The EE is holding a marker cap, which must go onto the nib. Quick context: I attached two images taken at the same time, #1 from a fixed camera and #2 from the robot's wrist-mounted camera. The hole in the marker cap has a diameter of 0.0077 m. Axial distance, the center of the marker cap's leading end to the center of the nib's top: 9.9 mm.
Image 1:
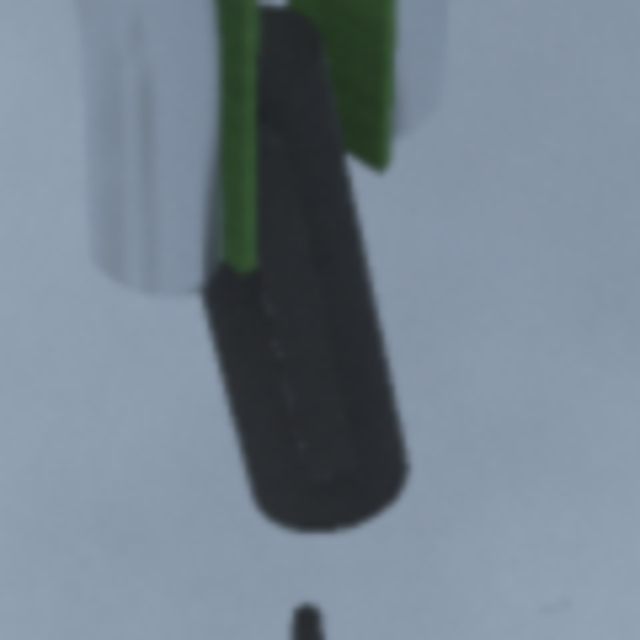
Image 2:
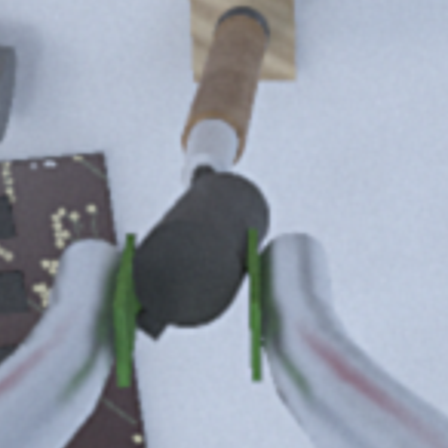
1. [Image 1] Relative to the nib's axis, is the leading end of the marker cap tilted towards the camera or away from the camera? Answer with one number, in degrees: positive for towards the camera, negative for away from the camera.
6
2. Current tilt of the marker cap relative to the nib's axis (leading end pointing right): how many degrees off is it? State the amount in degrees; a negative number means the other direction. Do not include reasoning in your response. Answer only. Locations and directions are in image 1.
9
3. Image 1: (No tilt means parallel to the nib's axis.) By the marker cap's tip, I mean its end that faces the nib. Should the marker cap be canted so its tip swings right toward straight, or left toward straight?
Left
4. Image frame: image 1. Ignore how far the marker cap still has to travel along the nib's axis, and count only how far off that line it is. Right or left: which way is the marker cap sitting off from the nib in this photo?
right
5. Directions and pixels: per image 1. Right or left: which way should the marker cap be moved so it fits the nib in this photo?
left
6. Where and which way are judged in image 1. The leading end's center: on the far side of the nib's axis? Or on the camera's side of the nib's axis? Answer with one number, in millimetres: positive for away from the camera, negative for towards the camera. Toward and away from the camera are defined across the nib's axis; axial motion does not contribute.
4
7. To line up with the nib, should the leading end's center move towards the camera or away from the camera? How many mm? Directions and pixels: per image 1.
4 mm towards
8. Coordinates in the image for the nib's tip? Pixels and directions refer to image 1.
[307, 615]
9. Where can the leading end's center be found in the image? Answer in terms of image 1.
[330, 479]
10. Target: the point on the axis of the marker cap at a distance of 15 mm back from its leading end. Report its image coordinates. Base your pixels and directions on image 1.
[291, 312]
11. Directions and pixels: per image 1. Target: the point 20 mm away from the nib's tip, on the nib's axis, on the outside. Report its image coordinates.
[301, 421]
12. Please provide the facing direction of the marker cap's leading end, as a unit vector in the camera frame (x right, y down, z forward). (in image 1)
[0.19, 0.73, 0.65]
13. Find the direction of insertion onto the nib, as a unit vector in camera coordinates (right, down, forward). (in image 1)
[0.04, 0.68, 0.74]
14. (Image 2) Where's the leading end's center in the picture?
[224, 217]
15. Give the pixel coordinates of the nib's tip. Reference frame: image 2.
[197, 200]
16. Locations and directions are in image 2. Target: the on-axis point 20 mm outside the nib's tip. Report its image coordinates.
[182, 257]
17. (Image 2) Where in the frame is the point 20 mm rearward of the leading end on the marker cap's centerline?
[204, 247]
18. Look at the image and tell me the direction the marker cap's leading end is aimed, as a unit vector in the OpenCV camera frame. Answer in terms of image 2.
[0.08, -0.15, 0.99]
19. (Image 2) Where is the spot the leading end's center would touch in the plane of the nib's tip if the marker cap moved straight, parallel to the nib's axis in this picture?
[229, 190]
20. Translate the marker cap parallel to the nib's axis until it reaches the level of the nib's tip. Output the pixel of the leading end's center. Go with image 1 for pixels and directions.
[332, 572]
